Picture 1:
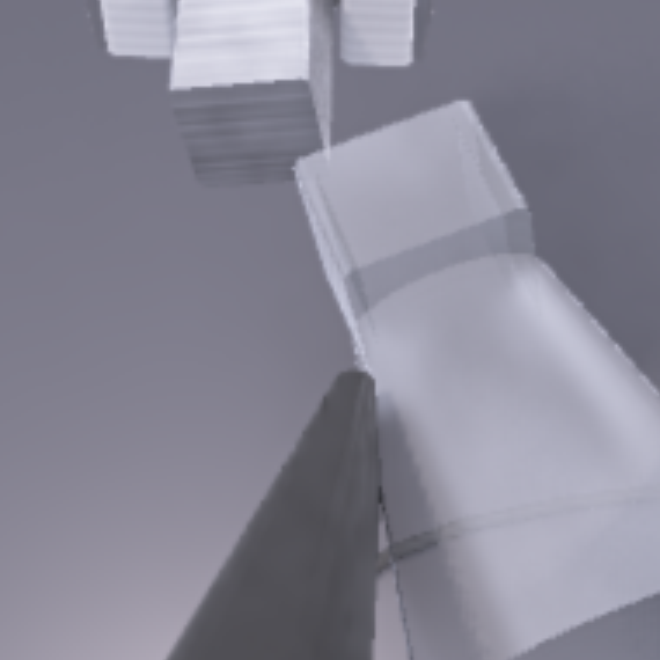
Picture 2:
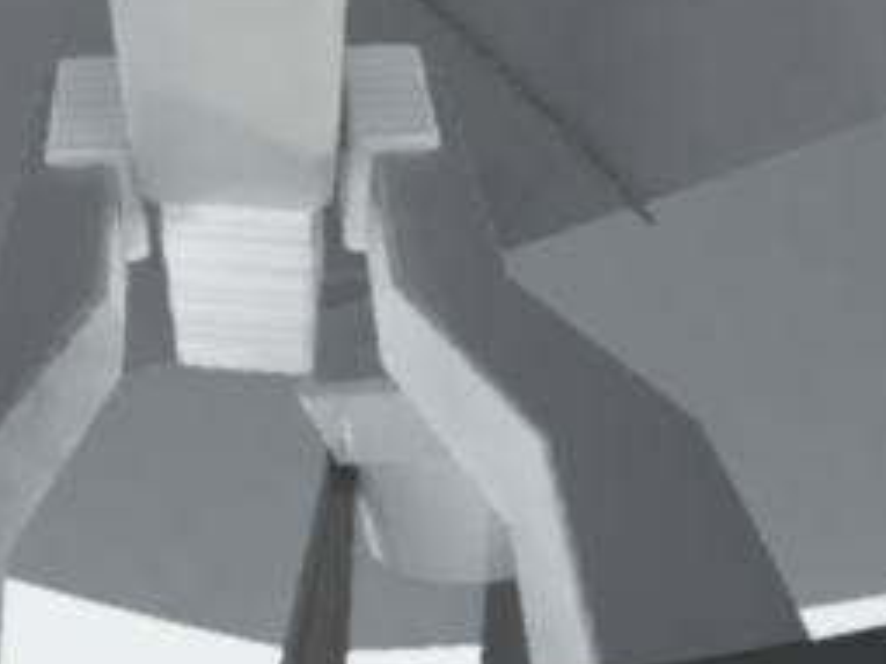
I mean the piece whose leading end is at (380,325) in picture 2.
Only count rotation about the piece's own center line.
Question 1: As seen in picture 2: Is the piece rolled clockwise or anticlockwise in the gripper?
clockwise
